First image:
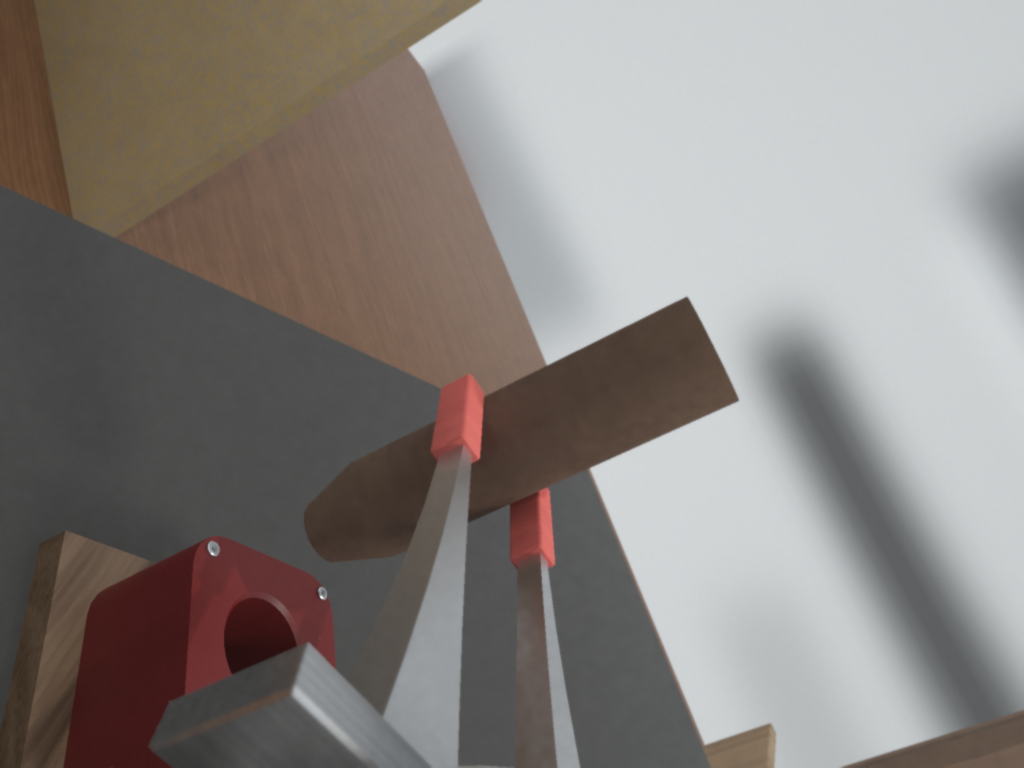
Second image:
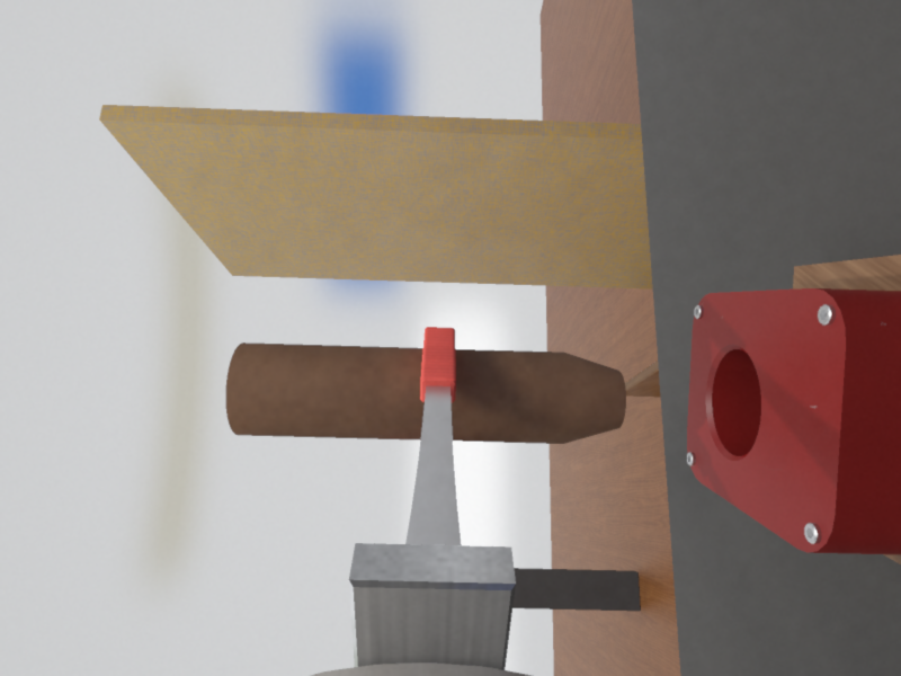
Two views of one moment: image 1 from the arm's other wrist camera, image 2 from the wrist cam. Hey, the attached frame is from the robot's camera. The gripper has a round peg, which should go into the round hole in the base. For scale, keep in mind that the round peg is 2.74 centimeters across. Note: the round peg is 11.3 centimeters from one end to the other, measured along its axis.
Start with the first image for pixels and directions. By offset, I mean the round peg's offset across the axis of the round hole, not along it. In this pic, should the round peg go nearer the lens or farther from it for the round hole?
Nearer
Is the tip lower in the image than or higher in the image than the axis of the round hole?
higher
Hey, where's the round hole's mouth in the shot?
[266, 647]
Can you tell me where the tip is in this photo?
[325, 531]
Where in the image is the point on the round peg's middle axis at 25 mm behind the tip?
[401, 495]
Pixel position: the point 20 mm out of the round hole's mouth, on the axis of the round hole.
[328, 621]
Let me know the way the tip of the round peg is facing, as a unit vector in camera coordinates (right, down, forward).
[-0.87, 0.43, 0.23]
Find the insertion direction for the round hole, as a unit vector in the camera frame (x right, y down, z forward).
[-0.87, 0.43, 0.23]
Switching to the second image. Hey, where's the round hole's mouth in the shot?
[731, 402]
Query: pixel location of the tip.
[617, 399]
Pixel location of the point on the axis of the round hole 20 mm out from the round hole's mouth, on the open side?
[655, 400]
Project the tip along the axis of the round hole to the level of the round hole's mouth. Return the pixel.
[693, 401]
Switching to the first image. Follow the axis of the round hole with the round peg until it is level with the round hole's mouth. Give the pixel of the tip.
[257, 563]
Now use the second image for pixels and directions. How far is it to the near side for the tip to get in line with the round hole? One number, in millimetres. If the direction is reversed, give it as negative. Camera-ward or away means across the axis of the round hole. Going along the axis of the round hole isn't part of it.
24
